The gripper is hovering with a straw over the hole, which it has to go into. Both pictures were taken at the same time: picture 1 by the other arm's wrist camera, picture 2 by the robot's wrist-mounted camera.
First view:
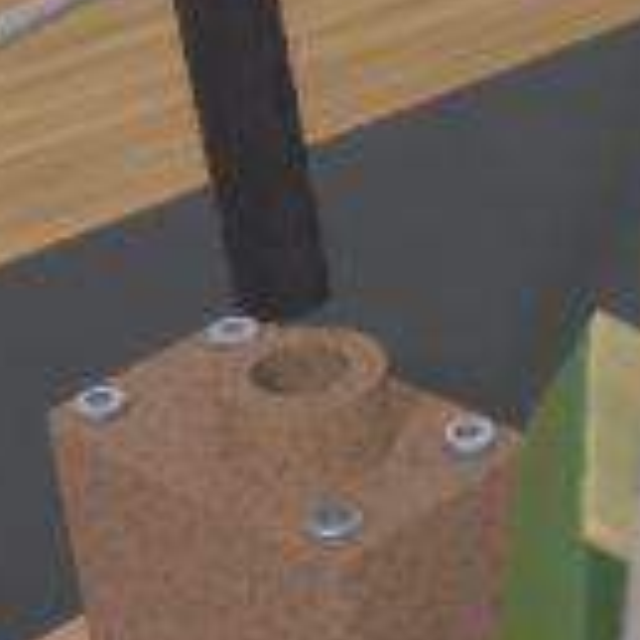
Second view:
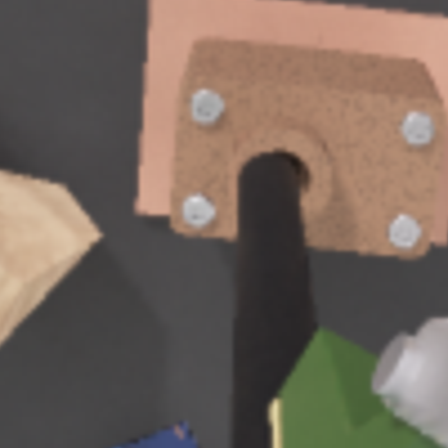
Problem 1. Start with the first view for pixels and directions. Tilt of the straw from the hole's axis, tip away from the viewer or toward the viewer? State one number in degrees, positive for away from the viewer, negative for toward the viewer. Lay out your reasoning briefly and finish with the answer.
If it were straight, the straw would be seen about 62° from end-on
It's seen about 61° from end-on
Its back end leans 62 - 61 = 1° toward the viewer, so its tip points away from the viewer
So: +1

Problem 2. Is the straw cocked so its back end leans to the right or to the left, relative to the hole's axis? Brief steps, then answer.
Tip at (284, 296)
30 mm back along its center line: (233, 39)
If it were straight, that would be at (249, 35)
The difference has a component of 16.5 px to the left
At about 9.97 px/mm, that's 16.5 / 9.97 = 1.7 mm
Its back end leans asin(1.7 / 30) = 3° that way, so its tip points to the right
So: Left

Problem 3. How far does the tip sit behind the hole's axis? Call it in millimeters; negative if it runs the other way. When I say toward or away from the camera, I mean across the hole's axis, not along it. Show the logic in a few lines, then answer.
The first view: tip at (284, 296), hole at (299, 368)
The second view: tip at (267, 181), hole at (280, 179)
Let g be the gap along the axis, d the offset away from the first view's camera, and s the offset to the right in the first view
s ≈ -0.7 mm
In the first view it looks 7.8 mm out along the axis: 0.87 g + 0.49 d = 7.8
In the second view it looks -2.2 mm across the axis (right is positive): 0.72 d - 0.69 s = -2.2
Solving: g = 11.1 mm, d = -3.7 mm
So: -3.7

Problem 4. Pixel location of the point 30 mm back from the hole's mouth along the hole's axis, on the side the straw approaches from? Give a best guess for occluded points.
(267, 120)

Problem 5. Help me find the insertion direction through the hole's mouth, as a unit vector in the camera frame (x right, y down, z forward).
[0.08, 0.88, 0.46]

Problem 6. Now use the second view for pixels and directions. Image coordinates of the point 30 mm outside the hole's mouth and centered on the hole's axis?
(279, 234)

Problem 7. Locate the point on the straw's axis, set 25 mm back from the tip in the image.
(269, 220)

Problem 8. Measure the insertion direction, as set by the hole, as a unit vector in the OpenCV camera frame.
[0.10, -0.47, 0.88]

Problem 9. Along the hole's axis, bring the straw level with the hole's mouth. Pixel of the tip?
(268, 163)

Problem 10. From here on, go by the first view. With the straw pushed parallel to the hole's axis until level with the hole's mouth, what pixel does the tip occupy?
(295, 386)

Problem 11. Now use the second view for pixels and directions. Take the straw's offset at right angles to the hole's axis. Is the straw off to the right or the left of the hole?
It's off to the left.

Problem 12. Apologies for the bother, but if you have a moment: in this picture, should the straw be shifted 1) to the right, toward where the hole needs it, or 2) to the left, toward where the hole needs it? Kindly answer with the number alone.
1
